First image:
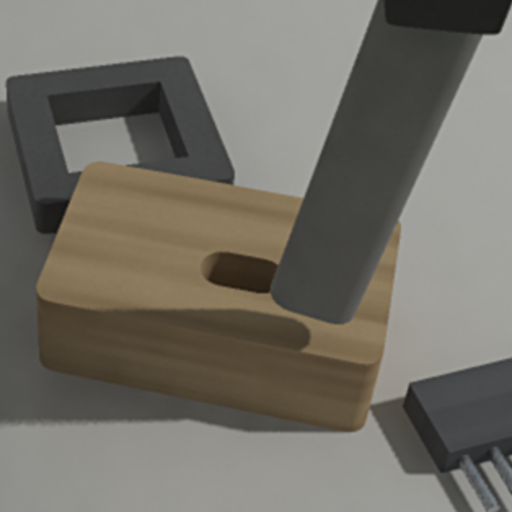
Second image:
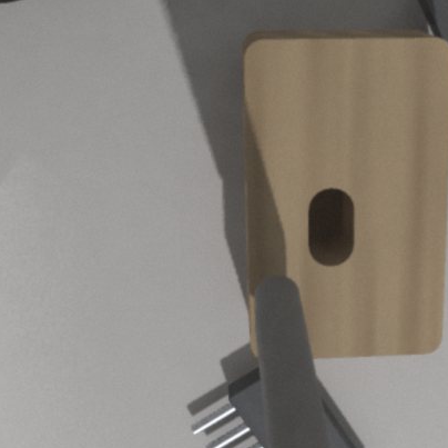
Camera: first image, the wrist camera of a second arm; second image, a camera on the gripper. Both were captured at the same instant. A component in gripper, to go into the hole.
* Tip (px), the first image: (312, 299)
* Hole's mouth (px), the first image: (242, 272)
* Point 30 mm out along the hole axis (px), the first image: (260, 128)
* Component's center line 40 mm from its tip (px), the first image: (397, 95)
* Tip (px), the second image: (277, 311)
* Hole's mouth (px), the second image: (331, 227)
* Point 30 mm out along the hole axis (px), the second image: (356, 287)
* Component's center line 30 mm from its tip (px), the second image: (293, 420)
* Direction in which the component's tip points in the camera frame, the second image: [-0.11, -0.43, 0.90]
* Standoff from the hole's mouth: 7 mm
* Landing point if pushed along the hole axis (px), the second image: (274, 296)
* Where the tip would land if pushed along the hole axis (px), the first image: (307, 331)
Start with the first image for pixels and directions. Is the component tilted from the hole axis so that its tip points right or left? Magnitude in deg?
Left, 8°
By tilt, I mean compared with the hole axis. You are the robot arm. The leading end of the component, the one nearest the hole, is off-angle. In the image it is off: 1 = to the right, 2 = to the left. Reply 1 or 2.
2
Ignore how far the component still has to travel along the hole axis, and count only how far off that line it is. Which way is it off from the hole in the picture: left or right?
Right
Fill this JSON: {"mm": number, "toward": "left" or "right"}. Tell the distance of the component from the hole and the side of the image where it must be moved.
{"mm": 11, "toward": "left"}
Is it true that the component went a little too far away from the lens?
No
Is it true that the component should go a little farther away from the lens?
Yes
